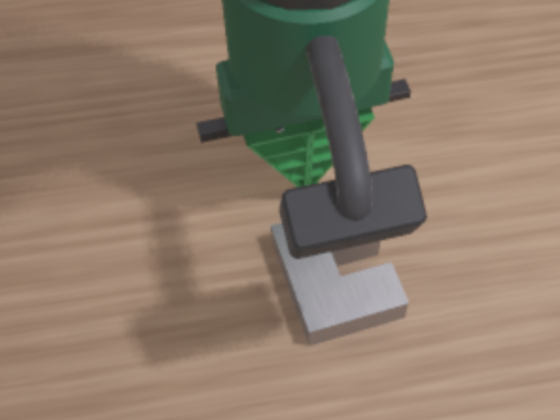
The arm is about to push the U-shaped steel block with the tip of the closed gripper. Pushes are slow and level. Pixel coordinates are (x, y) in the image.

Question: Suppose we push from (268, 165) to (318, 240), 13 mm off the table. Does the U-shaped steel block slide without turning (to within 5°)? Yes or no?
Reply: Yes
